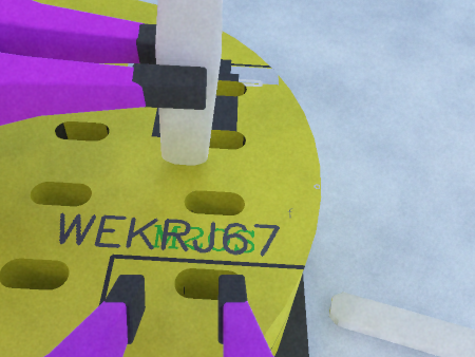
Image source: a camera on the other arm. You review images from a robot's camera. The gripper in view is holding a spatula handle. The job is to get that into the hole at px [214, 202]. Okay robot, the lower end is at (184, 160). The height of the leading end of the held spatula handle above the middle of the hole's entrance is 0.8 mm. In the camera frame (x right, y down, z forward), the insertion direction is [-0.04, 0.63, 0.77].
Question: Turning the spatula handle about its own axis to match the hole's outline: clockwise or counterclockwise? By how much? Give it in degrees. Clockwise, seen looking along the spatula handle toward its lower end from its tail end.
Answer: clockwise, 1 degree
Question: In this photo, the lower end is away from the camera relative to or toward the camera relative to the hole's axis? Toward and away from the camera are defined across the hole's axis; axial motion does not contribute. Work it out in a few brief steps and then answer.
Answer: Lower end at (184, 160), hole at (214, 202)
Gap along the axis ≈ 0.8 mm
Pushed straight in, it lands at (184, 161)
Its miss has a component of 40.7 px away from the camera
Scale that way ≈ 2.22 px/mm
Offset = 40.7 / 2.22 = 18.3 mm
Final answer: away
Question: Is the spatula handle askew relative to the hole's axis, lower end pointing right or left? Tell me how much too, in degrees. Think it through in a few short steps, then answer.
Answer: Lower end at (184, 160)
50 mm back along its center line: (187, 69)
If it were straight, that would be at (180, 30)
The difference has a component of 8.4 px right
At about 3.84 px/mm, that's 8.4 / 3.84 = 2.2 mm
Its tail end leans asin(2.2 / 50) = 3° that way, so its lower end points left
Final answer: left, 3 degrees
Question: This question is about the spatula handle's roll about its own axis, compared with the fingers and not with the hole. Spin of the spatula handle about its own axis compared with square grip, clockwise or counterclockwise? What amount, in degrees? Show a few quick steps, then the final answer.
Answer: Across its lower end, its midline runs from (170, 159) to (197, 161)
Square in the fingers, that would run from (170, 159) to (197, 161)
So it's rolled about 0°
Final answer: 0 degrees
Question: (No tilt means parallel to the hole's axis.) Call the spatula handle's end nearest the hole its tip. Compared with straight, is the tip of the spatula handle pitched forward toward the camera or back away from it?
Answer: The tip is pitched back away from the camera.
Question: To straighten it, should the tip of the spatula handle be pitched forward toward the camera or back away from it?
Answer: The tip should be pitched forward toward the camera.
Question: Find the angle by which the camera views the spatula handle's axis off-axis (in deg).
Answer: 28 degrees
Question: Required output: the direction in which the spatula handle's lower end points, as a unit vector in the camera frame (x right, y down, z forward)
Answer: [-0.09, 0.39, 0.92]
